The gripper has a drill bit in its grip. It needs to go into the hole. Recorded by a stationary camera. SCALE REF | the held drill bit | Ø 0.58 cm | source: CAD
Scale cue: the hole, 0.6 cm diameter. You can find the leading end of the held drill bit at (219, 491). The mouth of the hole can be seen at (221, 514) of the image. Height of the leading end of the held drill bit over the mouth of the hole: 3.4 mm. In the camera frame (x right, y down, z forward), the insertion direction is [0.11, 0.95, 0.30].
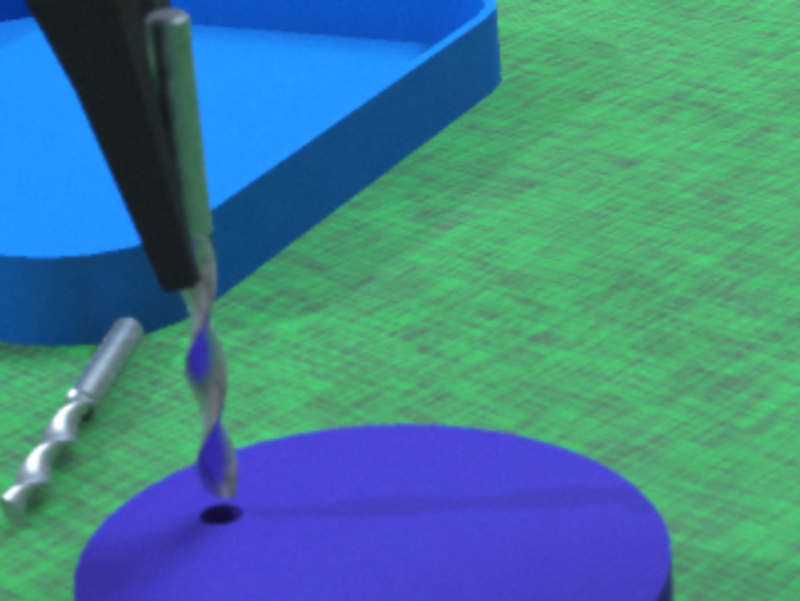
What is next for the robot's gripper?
It's lined up and straight, so slide it straight in.
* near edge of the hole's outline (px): (222, 524)
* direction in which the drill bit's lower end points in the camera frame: [0.11, 0.95, 0.31]
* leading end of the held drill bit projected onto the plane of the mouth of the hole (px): (221, 514)
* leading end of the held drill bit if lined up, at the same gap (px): (218, 491)
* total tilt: 0.5°
